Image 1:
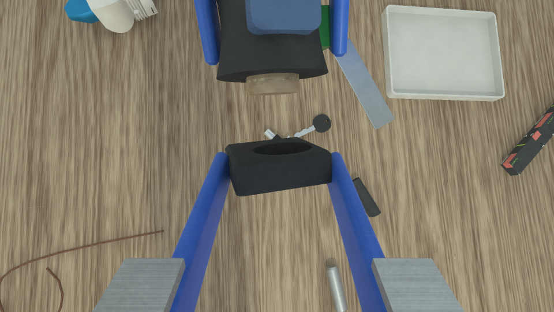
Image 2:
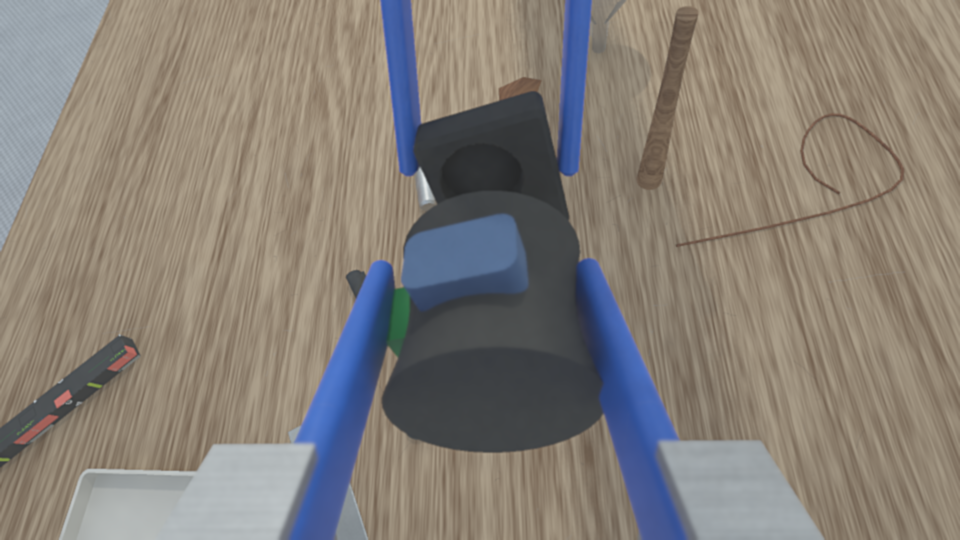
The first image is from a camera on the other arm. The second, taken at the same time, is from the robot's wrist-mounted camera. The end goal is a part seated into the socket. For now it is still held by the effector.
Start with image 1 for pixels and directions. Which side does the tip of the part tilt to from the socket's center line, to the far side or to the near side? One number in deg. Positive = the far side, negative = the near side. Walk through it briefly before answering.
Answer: If it were straight, the part would be seen about 89° from end-on
It's seen about 93° from end-on
Its tail end leans 93 - 89 = 4° to the far side, so its tip points to the near side
Answer: -4
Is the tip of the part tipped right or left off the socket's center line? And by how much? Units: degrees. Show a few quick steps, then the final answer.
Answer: Tip at [273, 93]
30 mm back along its center line: [269, 33]
If it were straight, that would be at [269, 33]
The difference has a component of 0.5 px right
At about 1.97 px/mm, that's 0.5 / 1.97 = 0.3 mm
Its tail end leans asin(0.3 / 30) = 1° that way, so its tip points left
Answer: 1° left
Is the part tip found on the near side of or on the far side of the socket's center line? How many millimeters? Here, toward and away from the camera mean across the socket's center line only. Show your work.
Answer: Image 1: tip at [273, 93], socket at [282, 147]
Image 2: tip at [491, 241], socket at [481, 181]
Let g be the gap along the axis, d the offset away from image 1's camera, and s the offset to the right in image 1
s ≈ -2.8 mm
In image 1 it looks 28.9 mm out along the axis: 0.98 g + 0.2 d = 28.9
In image 2 it looks 20.0 mm out along the axis: 0.56 g + 0.83 d + 0.03 s = 20.0
Solving: g = 28.5 mm, d = 5.0 mm
Answer: 5.0 mm to the far side
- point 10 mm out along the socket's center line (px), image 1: [281, 129]
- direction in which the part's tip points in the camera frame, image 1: [0.06, 0.98, 0.17]
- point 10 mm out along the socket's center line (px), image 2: [481, 197]
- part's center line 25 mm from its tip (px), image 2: [492, 298]
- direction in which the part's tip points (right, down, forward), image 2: [0.00, -0.75, 0.66]
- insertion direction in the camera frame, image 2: [-0.01, -0.71, 0.71]
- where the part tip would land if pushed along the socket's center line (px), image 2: [489, 192]
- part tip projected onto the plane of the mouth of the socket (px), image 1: [277, 146]
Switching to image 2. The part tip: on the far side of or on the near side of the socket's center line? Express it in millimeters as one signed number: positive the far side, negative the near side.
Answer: 4.9
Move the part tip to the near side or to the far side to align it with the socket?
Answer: near side
